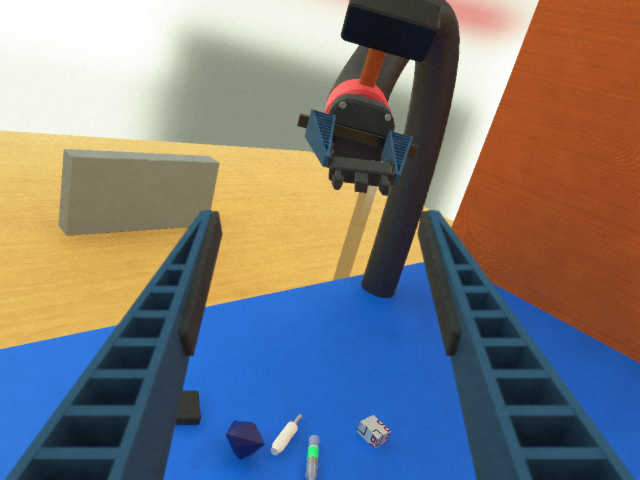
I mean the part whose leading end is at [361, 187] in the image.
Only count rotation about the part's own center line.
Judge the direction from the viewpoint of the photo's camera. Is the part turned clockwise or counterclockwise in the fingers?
counterclockwise
